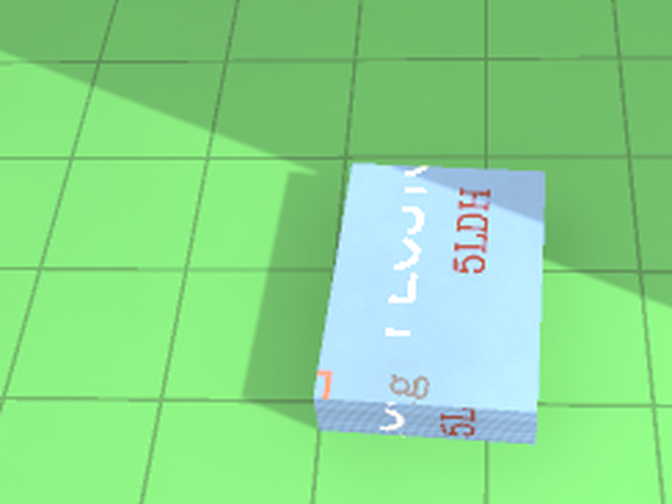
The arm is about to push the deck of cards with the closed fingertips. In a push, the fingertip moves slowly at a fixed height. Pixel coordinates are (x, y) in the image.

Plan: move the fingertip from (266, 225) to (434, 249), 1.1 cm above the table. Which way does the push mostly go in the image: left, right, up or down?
right

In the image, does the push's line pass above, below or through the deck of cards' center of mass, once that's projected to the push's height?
Above it

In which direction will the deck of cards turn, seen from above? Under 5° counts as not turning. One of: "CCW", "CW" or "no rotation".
CW
